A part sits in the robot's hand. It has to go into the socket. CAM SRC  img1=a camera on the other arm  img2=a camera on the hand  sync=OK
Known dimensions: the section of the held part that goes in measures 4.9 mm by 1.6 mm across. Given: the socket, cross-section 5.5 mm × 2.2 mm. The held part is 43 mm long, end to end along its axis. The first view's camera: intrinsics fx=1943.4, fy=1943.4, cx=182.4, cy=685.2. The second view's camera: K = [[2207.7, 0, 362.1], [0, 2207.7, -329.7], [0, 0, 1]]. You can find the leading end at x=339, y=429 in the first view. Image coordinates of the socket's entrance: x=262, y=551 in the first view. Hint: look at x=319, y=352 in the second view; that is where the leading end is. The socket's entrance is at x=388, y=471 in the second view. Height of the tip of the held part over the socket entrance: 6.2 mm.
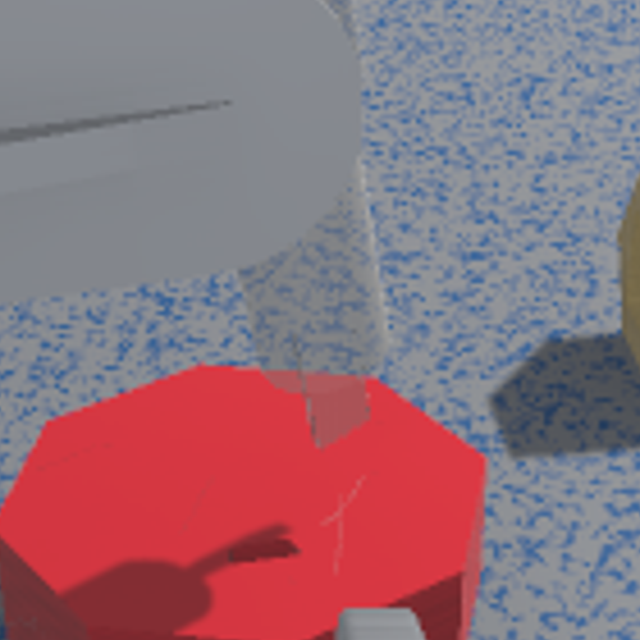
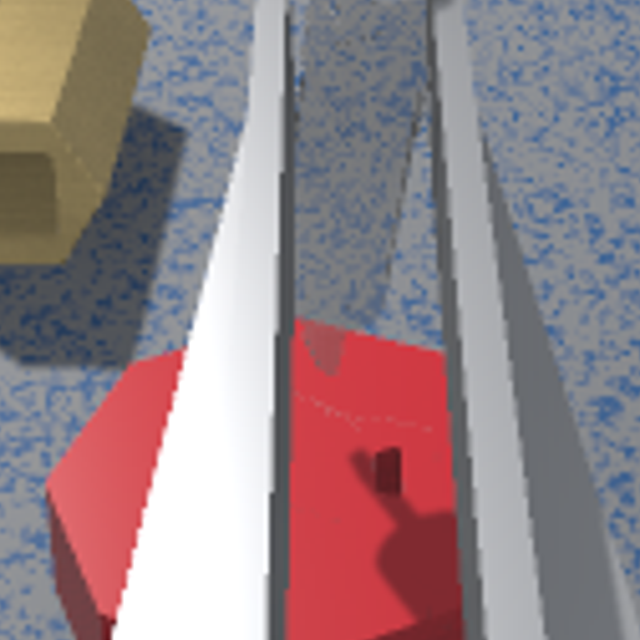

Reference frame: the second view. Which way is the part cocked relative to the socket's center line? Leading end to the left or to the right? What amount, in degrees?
Left, 8°
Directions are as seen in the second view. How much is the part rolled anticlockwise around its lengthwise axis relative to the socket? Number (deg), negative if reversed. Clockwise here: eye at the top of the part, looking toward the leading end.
23
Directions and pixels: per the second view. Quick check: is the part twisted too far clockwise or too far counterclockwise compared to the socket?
counterclockwise
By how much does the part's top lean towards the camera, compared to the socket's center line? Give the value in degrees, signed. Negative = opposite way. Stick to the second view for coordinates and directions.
10
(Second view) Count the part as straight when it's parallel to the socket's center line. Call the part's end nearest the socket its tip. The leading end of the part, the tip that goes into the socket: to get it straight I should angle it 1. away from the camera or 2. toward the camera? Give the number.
2
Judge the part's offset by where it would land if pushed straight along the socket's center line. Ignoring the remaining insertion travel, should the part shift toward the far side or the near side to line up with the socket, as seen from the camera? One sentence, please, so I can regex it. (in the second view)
It should shift toward the near side.
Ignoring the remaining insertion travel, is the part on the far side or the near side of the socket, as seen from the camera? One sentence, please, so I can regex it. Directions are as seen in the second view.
It is on the far side.
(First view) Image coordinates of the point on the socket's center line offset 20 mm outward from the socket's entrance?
x=253, y=313
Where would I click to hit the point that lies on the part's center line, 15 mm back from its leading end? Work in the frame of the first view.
x=309, y=271
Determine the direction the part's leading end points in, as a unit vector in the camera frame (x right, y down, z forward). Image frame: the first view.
[0.20, 0.63, 0.75]
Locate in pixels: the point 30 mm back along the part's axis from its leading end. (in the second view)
x=361, y=82
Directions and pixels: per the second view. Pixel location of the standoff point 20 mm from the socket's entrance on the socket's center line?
x=383, y=267
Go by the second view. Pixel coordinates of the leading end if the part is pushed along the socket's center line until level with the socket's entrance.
x=321, y=412
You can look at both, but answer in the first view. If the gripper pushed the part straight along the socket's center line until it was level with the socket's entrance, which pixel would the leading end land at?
x=340, y=497
